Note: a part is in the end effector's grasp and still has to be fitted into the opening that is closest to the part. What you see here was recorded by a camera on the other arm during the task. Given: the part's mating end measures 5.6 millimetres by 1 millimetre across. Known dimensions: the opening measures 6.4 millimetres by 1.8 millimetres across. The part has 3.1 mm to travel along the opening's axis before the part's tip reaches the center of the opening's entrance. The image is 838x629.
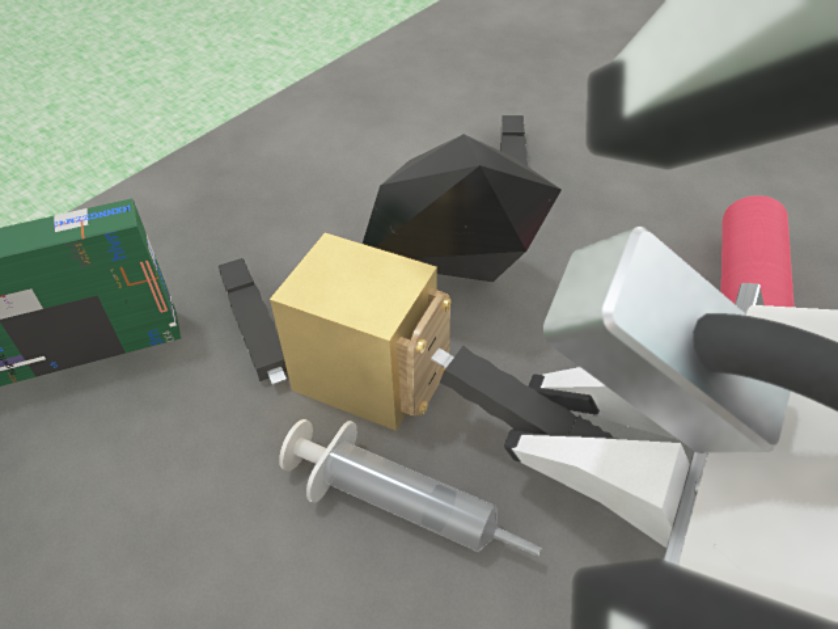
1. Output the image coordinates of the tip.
(434,353)

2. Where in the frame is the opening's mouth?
(432,343)

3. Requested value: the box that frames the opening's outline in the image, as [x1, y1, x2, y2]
[428, 335, 435, 351]

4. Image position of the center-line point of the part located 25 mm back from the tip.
(496,391)

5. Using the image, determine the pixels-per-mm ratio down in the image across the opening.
2.8

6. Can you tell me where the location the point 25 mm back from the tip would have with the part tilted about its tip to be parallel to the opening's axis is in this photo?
(502,377)

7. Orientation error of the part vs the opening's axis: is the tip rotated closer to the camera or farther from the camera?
closer

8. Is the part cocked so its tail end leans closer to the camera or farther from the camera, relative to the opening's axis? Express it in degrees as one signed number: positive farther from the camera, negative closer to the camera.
6.7

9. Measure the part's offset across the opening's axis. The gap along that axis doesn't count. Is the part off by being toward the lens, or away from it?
Toward the lens, 3.5 mm.

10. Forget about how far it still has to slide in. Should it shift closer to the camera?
No

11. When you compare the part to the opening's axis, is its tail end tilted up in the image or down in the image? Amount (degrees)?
12.6 degrees down

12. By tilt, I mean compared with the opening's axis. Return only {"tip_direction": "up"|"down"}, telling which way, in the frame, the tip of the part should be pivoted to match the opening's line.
{"tip_direction": "down"}

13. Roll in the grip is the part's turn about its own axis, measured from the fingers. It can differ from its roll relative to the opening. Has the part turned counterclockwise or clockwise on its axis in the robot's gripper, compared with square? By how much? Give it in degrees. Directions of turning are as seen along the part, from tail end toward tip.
Can't tell exactly from this view: probably between 37.0 degrees clockwise and 1.0 degrees counterclockwise. I'd look again from closer, or from another side.

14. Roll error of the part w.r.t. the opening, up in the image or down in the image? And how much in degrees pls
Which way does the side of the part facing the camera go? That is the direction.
Can't tell exactly from this view: probably between 33.0 degrees up and 5.0 degrees down. A closer look or another angle would help.
